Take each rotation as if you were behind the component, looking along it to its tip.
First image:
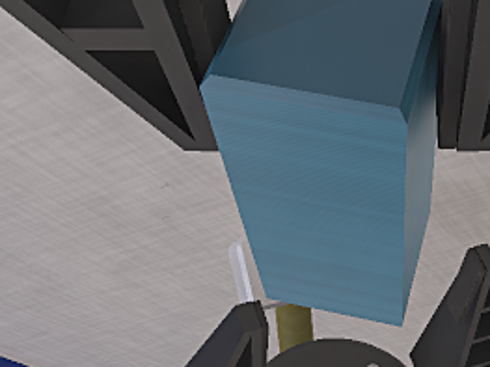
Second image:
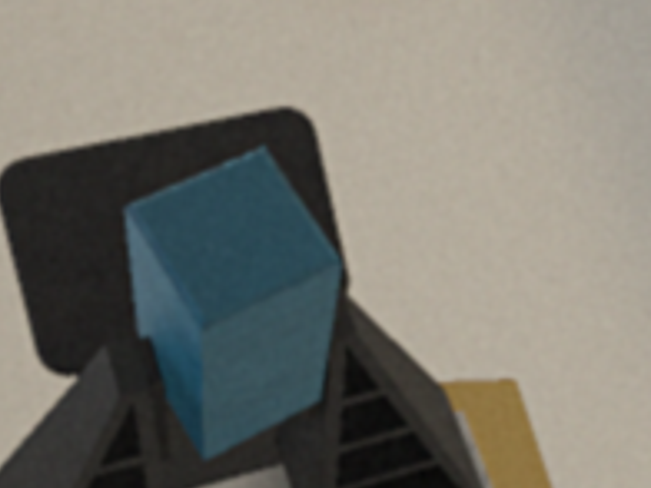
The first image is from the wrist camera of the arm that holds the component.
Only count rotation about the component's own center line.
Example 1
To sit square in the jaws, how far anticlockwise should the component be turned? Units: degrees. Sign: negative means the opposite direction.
13
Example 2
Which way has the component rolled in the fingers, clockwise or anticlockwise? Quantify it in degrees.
Clockwise, 13°
